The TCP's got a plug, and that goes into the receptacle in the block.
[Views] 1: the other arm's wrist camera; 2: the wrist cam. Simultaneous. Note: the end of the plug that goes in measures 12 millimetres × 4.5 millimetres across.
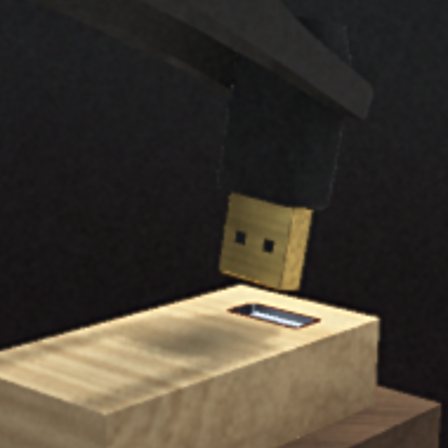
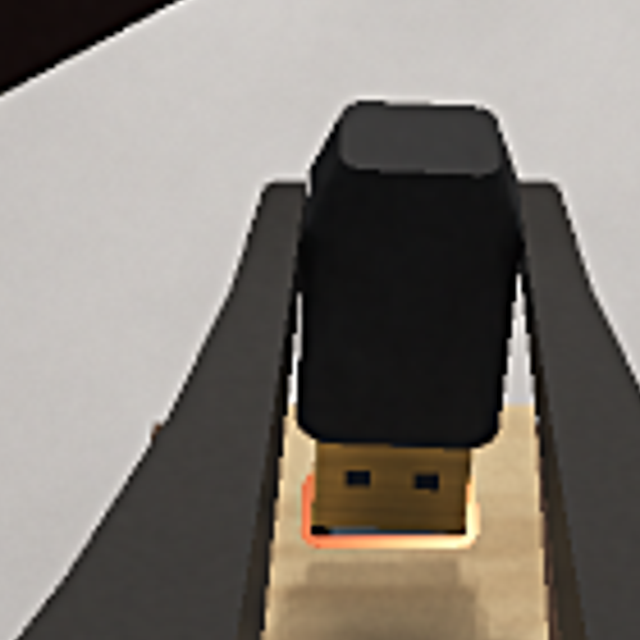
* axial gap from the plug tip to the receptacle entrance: 6.1 mm
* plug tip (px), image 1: (258, 280)
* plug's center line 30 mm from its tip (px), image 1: (293, 70)
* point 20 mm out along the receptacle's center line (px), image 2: (387, 359)
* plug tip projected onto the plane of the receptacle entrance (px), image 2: (388, 550)
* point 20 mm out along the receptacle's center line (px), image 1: (276, 182)
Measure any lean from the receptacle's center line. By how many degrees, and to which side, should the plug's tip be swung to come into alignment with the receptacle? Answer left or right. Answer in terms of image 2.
4 degrees, right
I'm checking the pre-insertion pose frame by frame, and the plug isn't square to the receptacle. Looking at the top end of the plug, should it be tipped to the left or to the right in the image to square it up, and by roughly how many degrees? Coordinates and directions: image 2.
To the left, about 4°
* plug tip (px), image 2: (387, 507)
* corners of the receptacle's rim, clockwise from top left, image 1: (230, 310), (252, 303), (317, 320), (295, 327)
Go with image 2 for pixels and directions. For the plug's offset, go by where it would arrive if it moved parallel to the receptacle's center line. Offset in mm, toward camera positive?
3.7 mm
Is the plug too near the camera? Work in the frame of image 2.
Yes
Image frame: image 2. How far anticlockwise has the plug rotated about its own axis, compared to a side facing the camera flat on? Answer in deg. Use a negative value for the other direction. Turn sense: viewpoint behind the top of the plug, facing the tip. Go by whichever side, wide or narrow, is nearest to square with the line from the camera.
4
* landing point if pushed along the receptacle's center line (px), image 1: (257, 320)
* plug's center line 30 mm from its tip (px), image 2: (413, 215)
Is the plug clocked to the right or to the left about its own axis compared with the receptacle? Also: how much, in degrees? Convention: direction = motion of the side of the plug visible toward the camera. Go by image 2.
0°
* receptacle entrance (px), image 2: (389, 508)
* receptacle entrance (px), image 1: (273, 315)
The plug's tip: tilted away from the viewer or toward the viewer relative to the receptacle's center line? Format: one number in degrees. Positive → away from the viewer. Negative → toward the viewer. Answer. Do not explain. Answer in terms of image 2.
-9
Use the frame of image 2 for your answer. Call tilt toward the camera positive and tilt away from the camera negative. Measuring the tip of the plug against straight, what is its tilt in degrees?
+9°
